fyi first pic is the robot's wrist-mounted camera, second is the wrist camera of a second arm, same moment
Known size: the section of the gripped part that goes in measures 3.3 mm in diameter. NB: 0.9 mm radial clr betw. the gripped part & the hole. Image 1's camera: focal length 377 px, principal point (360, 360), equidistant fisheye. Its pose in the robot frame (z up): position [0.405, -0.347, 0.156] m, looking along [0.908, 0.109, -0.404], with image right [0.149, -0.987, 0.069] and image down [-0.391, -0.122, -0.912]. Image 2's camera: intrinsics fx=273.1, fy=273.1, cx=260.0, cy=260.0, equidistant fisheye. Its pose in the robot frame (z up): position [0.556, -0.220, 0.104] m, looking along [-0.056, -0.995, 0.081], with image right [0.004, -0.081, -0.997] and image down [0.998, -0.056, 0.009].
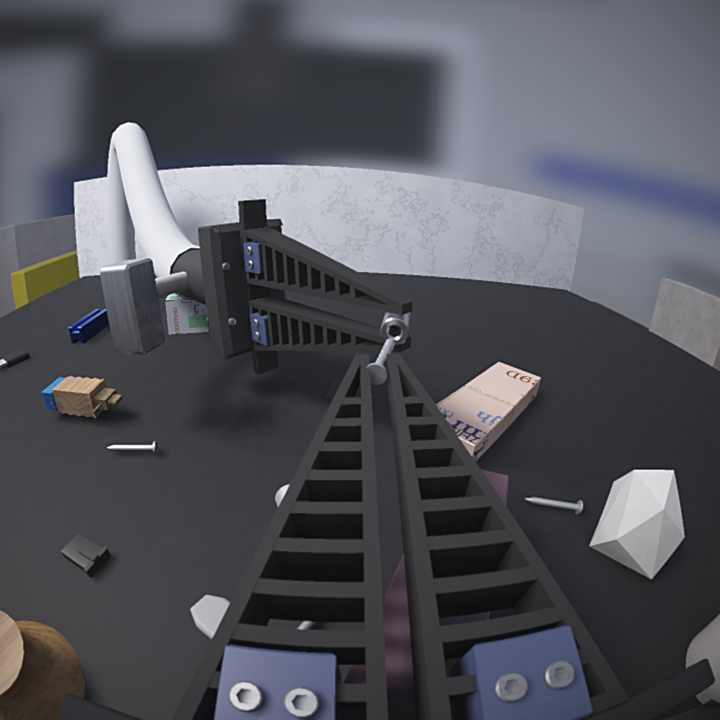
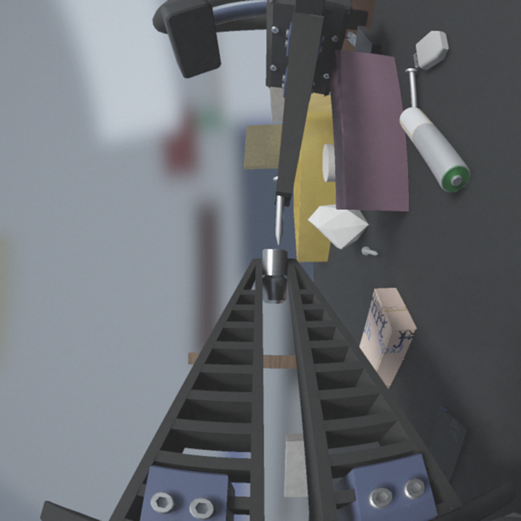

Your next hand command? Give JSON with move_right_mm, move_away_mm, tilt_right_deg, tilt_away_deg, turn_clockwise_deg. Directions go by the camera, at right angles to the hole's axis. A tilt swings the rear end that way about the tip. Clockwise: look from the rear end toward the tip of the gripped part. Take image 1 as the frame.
{"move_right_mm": 0.3, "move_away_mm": -1.5, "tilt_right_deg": 6, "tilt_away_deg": -2, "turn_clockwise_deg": 0}
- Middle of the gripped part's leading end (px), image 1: (392, 337)
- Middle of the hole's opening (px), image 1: (394, 332)
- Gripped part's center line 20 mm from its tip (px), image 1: (382, 360)
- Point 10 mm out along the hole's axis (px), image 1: (392, 341)
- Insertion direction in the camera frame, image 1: [0.15, -0.42, 0.89]
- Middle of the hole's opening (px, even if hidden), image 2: (275, 250)
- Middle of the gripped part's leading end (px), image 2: (278, 245)
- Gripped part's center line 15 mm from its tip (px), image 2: (280, 212)
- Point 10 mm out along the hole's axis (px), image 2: (275, 228)
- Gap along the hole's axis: 2.3 mm
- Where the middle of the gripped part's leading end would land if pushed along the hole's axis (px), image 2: (278, 250)
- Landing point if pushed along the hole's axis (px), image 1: (393, 335)
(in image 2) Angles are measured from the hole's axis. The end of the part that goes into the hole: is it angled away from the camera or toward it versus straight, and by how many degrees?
Away from the camera, 6°
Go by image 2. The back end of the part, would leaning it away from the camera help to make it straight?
Yes
